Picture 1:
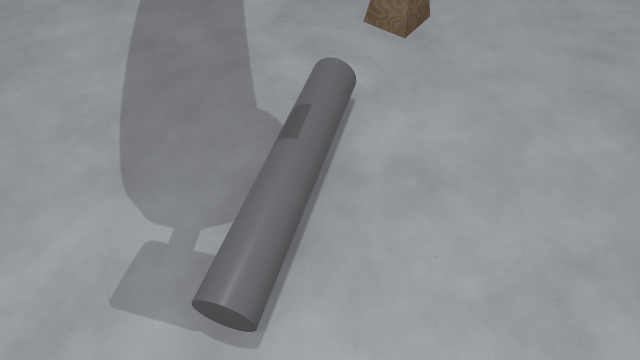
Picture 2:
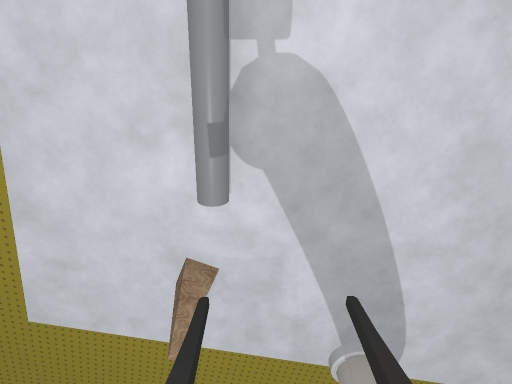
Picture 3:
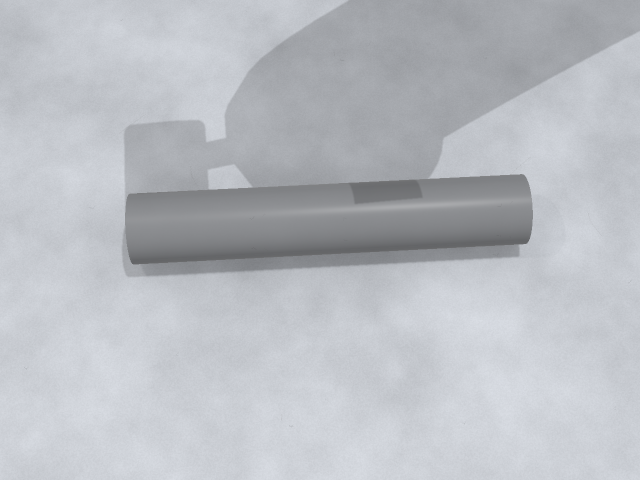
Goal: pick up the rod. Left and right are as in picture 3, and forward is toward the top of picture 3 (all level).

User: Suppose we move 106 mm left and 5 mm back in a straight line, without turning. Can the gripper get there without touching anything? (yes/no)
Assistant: yes
